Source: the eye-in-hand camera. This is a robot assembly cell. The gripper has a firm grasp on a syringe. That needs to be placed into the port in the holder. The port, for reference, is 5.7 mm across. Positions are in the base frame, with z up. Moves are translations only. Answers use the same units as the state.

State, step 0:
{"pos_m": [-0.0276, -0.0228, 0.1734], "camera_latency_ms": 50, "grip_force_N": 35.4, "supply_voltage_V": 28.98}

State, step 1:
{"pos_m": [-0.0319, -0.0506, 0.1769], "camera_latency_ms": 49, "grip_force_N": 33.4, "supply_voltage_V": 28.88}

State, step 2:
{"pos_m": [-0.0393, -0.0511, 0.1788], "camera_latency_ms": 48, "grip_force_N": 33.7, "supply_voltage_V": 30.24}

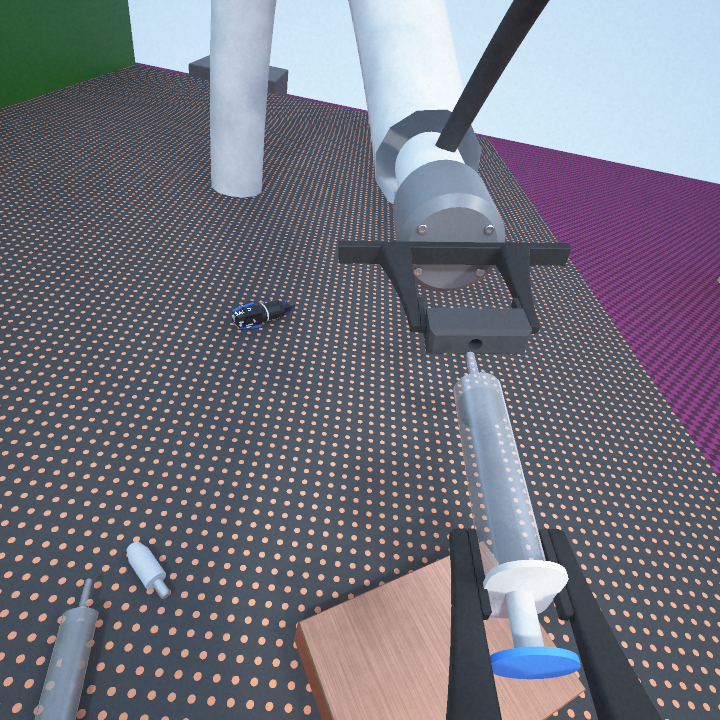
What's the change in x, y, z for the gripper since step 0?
[-0.0117, -0.0283, 0.0054]
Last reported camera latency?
48 ms
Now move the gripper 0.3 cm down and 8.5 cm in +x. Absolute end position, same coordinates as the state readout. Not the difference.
[0.0457, -0.0511, 0.1758]
